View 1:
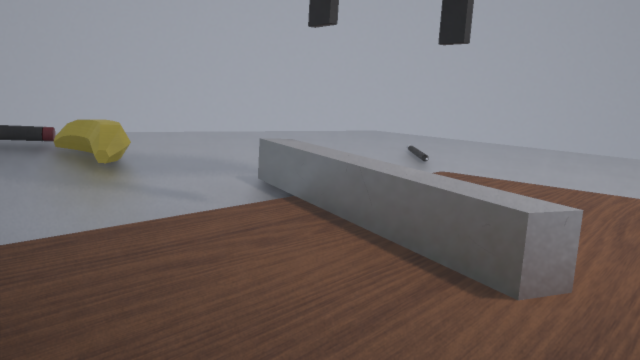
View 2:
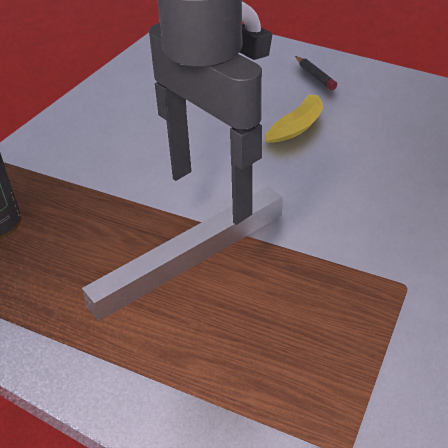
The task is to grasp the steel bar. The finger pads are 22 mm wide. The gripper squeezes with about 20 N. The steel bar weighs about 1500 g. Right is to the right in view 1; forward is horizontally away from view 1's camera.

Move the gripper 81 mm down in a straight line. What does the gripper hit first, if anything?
Nothing
